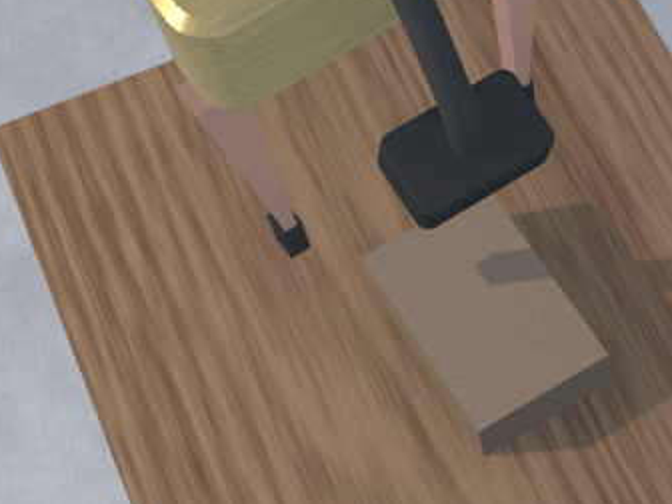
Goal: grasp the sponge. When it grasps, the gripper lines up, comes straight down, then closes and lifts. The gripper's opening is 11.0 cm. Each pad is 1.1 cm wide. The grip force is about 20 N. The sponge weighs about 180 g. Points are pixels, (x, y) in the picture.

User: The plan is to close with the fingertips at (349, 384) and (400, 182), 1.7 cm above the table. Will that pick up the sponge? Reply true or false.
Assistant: false
